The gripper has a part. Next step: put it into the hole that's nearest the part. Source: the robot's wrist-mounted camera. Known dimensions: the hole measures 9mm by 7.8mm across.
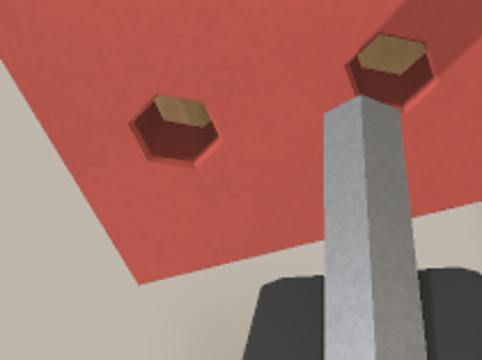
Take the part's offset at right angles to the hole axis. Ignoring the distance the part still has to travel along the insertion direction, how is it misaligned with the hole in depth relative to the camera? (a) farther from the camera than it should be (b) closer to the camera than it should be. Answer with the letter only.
a

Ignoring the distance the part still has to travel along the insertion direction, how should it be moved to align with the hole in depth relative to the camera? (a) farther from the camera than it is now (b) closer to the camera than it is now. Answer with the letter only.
b

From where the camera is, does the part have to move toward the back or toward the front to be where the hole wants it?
front

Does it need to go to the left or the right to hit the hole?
right

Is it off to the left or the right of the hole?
left

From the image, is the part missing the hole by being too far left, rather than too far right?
Yes

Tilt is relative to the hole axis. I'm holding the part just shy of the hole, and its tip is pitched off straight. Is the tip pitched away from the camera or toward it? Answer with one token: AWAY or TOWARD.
TOWARD

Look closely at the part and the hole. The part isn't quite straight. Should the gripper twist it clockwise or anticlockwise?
anticlockwise

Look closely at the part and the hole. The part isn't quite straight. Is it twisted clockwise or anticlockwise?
clockwise

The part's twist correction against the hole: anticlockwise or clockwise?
The twist correction is anticlockwise.
